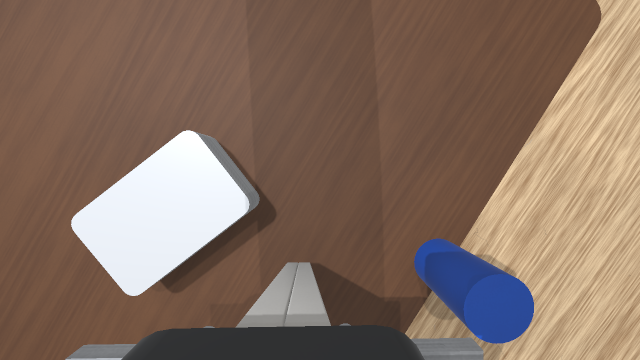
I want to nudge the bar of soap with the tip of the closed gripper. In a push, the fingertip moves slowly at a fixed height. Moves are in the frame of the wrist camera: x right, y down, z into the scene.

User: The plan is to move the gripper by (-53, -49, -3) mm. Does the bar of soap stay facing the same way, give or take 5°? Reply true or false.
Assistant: false

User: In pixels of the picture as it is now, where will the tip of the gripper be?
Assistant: (200, 178)

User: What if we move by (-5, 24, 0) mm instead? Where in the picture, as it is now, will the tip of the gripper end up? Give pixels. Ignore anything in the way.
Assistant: (288, 311)
